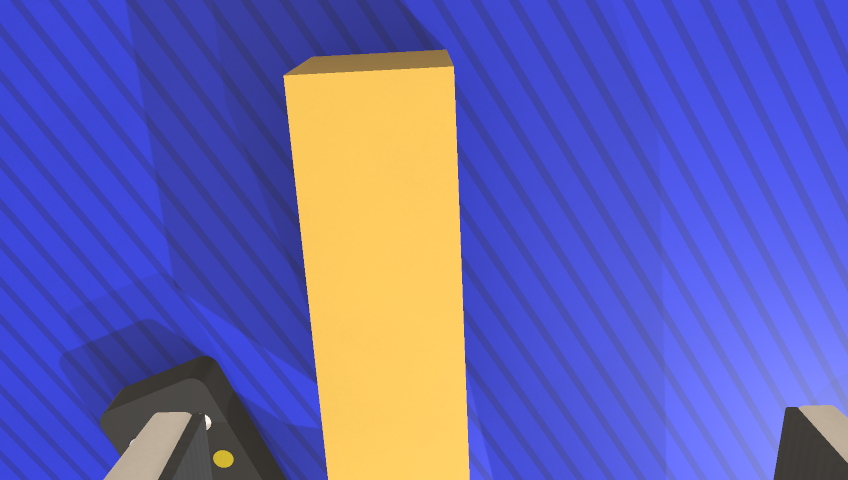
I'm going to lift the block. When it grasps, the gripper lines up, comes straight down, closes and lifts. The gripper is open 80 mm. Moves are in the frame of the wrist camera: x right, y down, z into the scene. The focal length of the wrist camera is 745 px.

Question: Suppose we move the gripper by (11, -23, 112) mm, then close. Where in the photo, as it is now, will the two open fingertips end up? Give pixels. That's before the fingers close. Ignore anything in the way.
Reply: (359, 275) and (633, 272)

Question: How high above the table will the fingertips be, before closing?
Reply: 34 mm

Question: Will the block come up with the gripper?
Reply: No

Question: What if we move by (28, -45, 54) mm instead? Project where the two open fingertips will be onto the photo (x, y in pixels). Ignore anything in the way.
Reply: (415, 190) and (786, 186)
